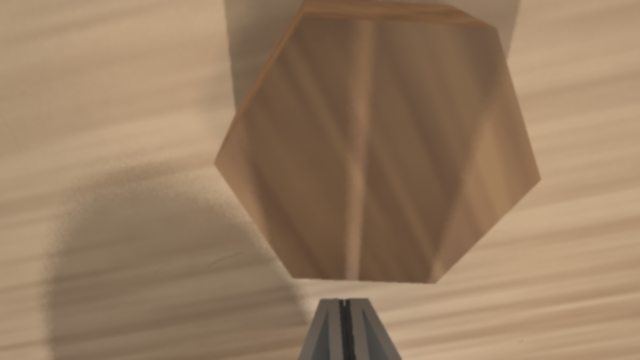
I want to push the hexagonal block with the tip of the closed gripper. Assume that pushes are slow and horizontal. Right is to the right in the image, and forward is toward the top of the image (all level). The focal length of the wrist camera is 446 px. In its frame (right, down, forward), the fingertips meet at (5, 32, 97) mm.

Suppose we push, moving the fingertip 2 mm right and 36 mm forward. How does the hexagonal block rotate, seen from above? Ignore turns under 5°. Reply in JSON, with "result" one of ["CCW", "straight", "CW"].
{"result": "straight"}
